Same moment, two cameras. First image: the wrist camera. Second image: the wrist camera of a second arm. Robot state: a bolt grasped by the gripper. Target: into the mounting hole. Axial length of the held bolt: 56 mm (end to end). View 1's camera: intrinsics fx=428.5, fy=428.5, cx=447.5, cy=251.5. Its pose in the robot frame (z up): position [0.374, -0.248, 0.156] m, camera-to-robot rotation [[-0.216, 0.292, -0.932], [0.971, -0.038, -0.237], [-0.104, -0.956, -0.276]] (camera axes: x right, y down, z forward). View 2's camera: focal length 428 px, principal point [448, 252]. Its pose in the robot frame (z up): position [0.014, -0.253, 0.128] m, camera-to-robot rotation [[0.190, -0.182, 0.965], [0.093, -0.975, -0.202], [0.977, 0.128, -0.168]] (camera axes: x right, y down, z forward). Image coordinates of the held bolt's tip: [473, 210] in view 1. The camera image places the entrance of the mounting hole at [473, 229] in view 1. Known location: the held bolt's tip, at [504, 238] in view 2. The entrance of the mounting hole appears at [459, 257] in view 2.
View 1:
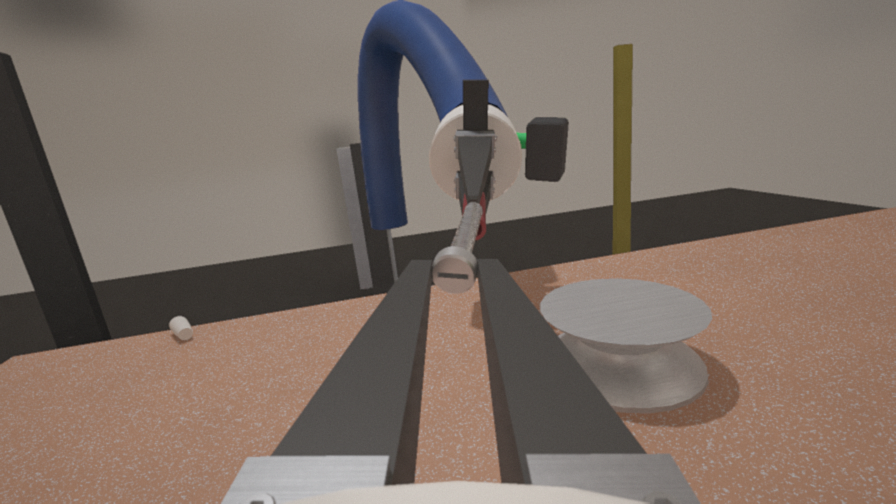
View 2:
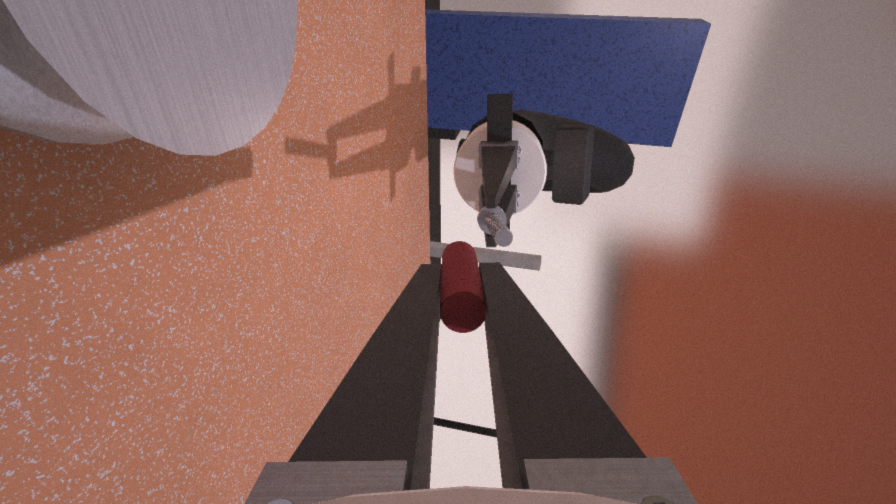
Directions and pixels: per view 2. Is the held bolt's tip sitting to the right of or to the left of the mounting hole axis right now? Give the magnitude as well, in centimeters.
Right, 1.86 cm
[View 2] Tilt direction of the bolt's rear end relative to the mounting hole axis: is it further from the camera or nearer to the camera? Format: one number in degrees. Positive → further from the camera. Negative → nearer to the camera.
6
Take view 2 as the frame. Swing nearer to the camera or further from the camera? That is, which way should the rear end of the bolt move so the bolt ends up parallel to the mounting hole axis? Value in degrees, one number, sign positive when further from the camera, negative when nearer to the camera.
-6
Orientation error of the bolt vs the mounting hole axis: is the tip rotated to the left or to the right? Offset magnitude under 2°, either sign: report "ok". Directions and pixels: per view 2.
ok
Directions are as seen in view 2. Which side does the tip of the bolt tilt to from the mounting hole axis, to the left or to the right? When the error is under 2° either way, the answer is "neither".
neither
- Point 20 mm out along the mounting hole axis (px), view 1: [473, 247]
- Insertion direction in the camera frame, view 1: [0.06, -0.47, 0.88]
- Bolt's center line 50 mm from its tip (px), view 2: [492, 220]
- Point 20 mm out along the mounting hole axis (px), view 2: [458, 240]
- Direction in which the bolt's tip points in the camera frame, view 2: [0.00, 0.22, -0.98]
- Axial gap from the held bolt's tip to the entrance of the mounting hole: 2.13 cm
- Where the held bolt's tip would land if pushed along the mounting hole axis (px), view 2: [511, 255]
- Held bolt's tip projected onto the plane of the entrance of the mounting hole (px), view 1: [474, 193]
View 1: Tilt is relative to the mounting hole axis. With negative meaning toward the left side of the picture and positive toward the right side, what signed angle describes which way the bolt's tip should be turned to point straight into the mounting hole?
-6°
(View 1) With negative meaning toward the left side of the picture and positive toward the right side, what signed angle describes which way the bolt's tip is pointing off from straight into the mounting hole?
+6°
